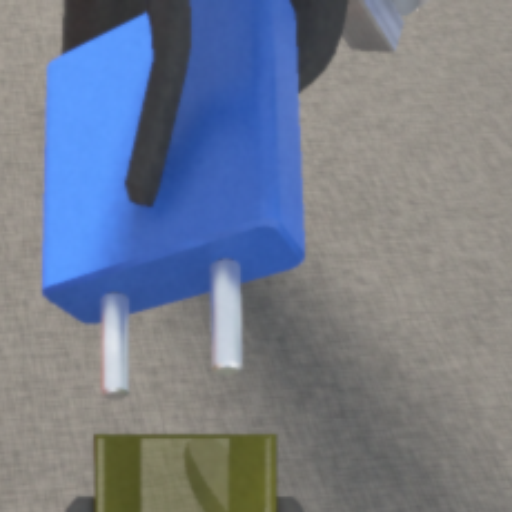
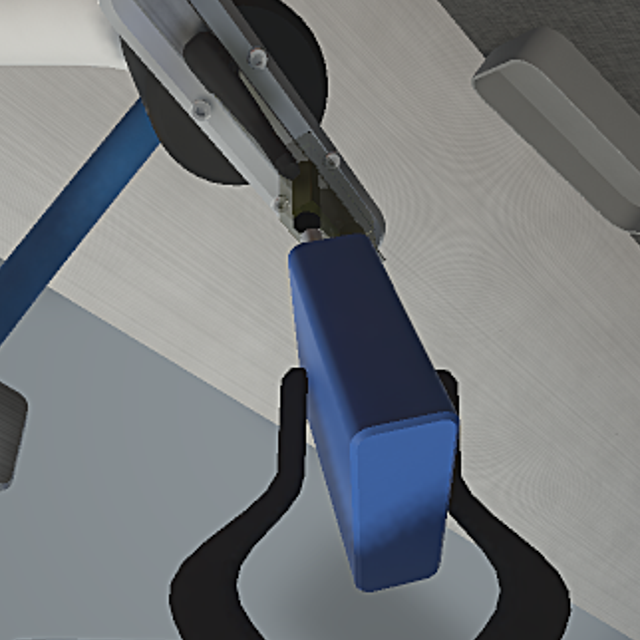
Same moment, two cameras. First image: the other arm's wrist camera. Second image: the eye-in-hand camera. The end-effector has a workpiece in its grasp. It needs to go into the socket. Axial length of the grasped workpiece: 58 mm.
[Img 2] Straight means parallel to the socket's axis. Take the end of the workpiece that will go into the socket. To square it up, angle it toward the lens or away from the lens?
Toward the lens
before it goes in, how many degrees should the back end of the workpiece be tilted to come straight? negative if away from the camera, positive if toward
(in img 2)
-7°
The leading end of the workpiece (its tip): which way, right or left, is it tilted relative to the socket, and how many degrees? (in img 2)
Left, 11°
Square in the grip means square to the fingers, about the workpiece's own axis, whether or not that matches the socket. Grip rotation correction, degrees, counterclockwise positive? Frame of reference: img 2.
-3°
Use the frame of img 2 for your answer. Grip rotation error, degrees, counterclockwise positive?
+3°
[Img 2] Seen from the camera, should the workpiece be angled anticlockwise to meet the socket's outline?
Yes
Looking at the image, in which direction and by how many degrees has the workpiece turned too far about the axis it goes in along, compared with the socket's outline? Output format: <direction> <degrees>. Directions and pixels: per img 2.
clockwise 30
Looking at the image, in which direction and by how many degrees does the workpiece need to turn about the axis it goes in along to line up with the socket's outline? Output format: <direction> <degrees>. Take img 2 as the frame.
counterclockwise 30
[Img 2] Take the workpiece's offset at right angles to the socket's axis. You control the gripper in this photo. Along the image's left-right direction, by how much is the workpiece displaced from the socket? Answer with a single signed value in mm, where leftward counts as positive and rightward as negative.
+4.0 mm
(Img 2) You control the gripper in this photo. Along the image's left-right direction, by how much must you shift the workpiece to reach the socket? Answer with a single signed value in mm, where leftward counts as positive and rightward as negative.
-4.0 mm
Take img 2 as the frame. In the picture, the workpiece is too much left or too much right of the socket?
Too much left
